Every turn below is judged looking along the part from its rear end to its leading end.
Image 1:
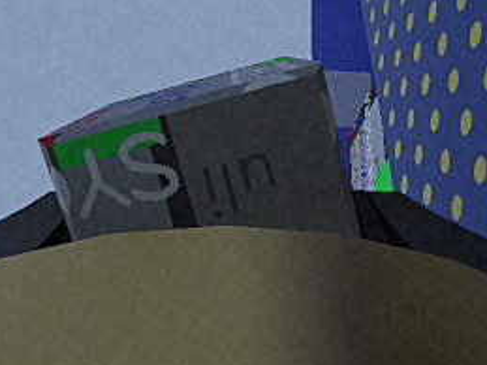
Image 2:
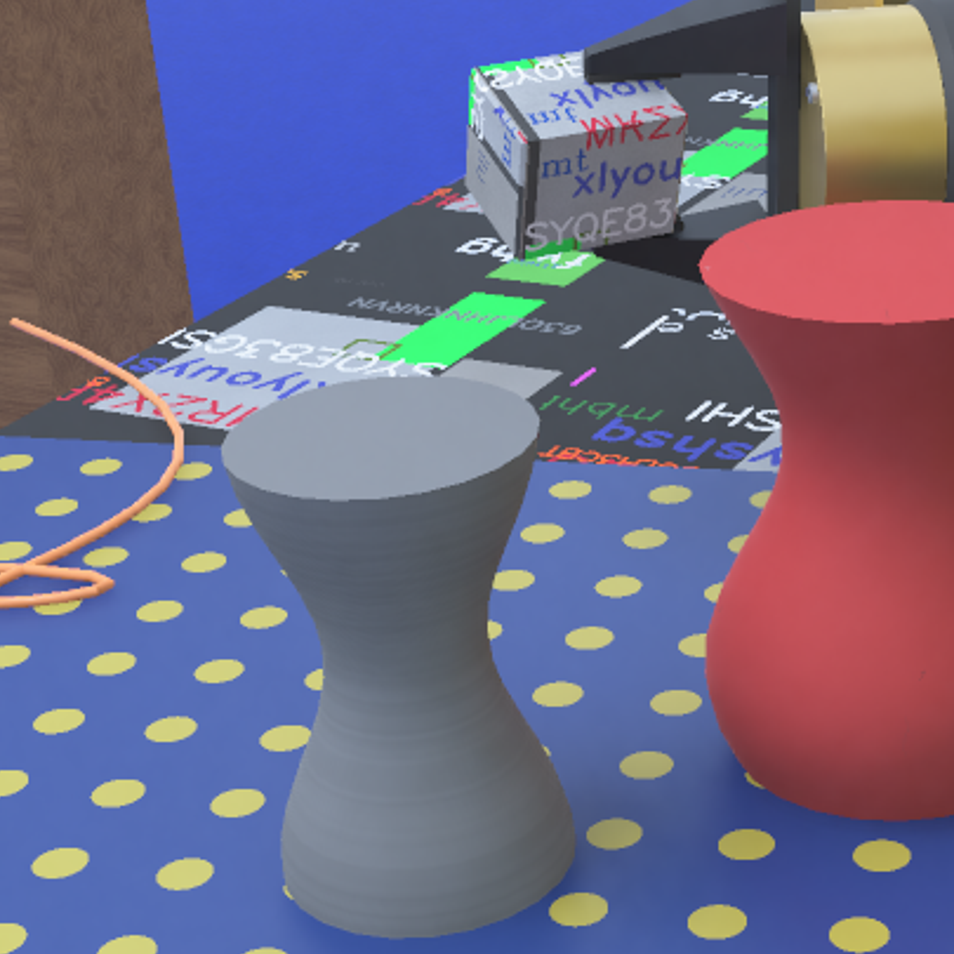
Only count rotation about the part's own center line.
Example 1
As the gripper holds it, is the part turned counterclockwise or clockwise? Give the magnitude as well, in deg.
counterclockwise, 15°
